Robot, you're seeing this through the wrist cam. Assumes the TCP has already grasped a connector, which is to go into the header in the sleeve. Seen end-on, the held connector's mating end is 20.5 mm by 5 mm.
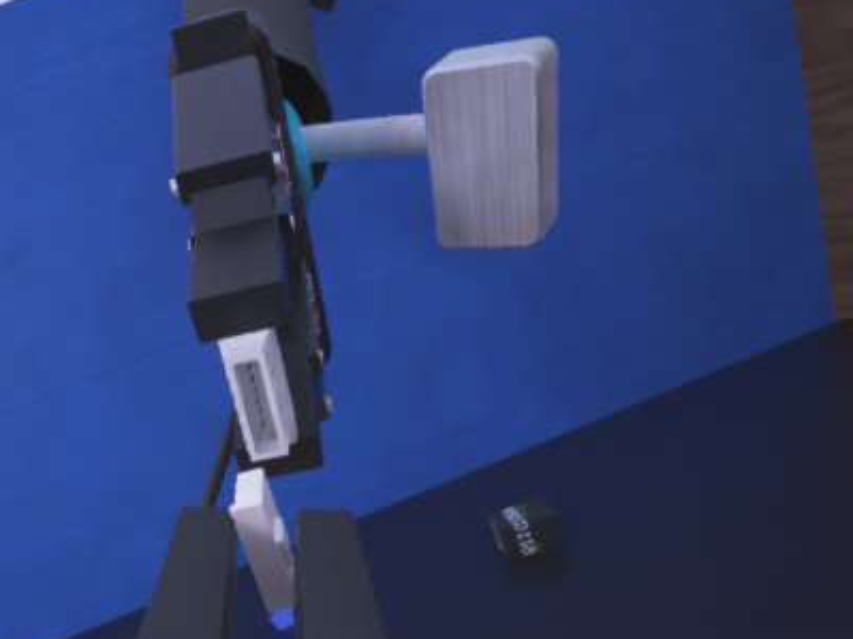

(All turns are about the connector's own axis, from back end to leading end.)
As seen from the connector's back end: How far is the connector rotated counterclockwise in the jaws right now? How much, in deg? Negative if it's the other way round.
+18

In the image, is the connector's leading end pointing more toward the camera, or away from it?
Away

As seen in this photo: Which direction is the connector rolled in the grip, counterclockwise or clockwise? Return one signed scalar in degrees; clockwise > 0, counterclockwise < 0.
-18
